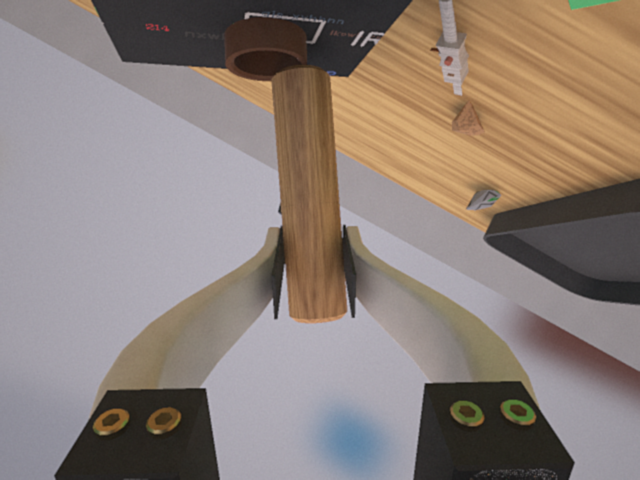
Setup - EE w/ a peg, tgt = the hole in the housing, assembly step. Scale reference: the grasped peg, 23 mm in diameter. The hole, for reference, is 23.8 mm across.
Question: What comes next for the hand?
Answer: Swing the peg's rear end 2 degrees to the left, pivoting on its tip. Move the peg 12.6 mm to the left and 7.2 mm toward the viewer. Then slide it straight in.
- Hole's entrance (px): (266, 66)
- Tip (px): (300, 75)
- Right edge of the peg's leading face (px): (324, 73)
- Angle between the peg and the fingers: 67 degrees
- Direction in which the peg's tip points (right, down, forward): [-0.07, -1.00, -0.01]
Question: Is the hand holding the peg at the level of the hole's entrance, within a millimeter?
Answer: Yes
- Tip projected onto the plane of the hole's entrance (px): (300, 73)
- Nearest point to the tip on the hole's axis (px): (266, 67)
